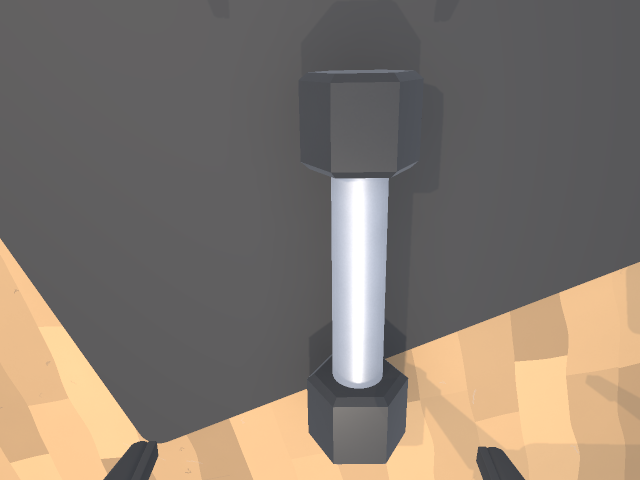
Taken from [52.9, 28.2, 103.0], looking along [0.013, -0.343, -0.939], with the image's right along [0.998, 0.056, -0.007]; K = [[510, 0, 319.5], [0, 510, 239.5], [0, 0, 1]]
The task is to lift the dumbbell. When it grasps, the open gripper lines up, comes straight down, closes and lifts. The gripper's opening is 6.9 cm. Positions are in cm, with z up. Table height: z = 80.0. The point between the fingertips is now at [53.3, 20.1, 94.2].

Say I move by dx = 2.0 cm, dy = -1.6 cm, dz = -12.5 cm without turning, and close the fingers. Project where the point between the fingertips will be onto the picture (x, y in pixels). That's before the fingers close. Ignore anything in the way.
[362, 281]

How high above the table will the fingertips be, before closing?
1.7 cm

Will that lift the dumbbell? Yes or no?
Yes
